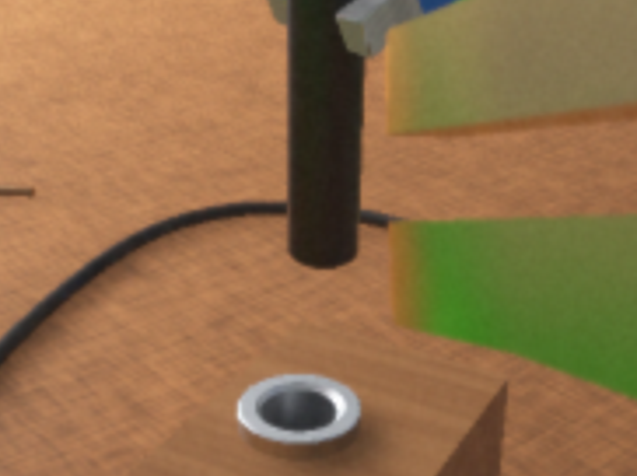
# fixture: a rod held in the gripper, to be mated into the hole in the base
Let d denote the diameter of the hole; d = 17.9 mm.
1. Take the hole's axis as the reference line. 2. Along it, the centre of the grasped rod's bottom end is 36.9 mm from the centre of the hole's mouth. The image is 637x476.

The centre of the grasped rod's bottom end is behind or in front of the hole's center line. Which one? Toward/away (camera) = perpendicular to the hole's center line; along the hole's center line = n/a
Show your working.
Tip at [323, 252], hole at [299, 406]
Gap along the axis ≈ 36.9 mm
Pushed straight in, it lands at [320, 396]
Its miss has a component of 9.6 px away from the viewer
Scale that way ≈ 2.39 px/mm
Offset = 9.6 / 2.39 = 4.0 mm
=> Behind
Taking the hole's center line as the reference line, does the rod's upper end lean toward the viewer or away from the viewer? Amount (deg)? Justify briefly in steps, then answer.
If it were straight, the rod would be seen about 64° from end-on
It's seen about 58° from end-on
Its upper end leans 64 - 58 = 6° toward the viewer, so its tip points away from the viewer
=> Toward, 6°
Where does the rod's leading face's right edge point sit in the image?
[354, 253]
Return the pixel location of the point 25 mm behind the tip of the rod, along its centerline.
[324, 150]
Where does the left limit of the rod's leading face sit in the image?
[291, 252]
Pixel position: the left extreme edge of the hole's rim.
[260, 405]
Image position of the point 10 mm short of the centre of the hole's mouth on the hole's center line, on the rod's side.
[299, 368]
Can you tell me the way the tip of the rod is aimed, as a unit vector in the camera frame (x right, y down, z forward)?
[-0.02, 0.85, 0.52]
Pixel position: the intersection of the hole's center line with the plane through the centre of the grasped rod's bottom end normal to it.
[301, 260]
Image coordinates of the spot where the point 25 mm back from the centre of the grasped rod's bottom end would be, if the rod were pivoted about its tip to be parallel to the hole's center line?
[325, 145]
